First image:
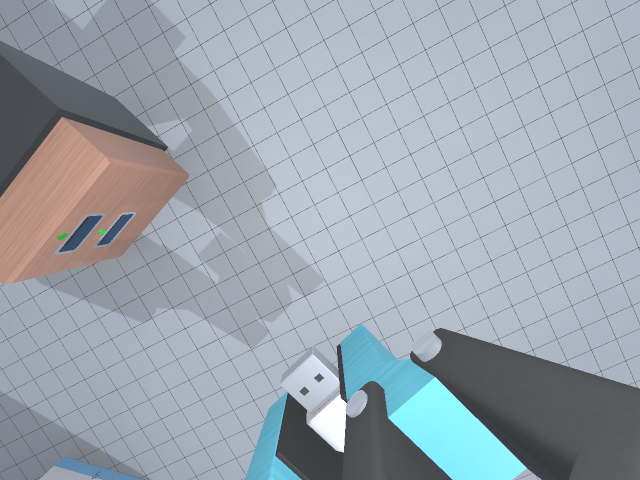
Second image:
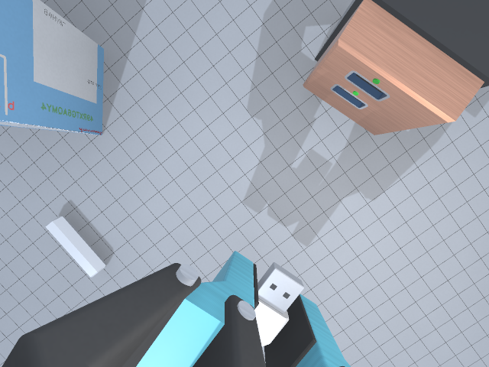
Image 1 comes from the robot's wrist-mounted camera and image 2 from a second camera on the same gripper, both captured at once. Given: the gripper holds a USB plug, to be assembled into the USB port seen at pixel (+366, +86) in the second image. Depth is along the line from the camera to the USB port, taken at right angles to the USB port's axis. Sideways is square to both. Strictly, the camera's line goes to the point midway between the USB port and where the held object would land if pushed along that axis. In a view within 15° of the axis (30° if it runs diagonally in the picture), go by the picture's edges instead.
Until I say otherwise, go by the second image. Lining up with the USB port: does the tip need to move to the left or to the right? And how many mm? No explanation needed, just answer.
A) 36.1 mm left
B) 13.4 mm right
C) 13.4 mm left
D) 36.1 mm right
C
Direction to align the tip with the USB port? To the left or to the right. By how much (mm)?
13.4 mm left
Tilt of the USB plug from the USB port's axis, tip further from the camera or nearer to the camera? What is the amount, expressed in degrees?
0°
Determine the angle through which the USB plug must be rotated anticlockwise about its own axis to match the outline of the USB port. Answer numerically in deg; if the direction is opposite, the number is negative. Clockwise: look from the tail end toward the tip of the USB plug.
0
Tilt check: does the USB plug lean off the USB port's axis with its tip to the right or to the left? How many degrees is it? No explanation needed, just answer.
2° right
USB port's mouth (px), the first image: (81,233)
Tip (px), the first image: (296,364)
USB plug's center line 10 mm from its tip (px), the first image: (323,390)
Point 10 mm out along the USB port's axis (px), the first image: (110,259)
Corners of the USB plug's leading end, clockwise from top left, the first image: (281,374), (313,345), (312,353), (279,384)
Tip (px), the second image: (288,274)
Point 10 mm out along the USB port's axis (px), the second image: (347,114)
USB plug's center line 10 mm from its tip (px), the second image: (271,296)
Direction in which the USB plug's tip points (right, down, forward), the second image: [0.57, -0.81, -0.12]
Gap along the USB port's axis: 63.7 mm
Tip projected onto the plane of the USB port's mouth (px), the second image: (405,109)
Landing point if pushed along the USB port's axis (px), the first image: (107,194)
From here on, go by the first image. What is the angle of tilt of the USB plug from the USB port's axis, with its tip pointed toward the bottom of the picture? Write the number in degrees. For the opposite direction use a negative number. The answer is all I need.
-1
